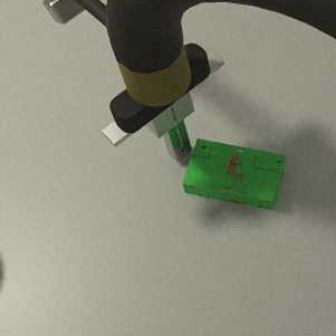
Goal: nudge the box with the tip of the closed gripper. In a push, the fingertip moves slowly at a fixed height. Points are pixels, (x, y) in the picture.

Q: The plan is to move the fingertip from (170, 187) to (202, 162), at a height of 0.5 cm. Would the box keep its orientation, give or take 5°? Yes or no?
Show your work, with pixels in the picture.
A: In the picture, it goes mostly right.
The center of mass is at (235, 174).
The push's line passes above the center of mass.
Pushing right, above the center of mass, turns it clockwise.
Answer: No
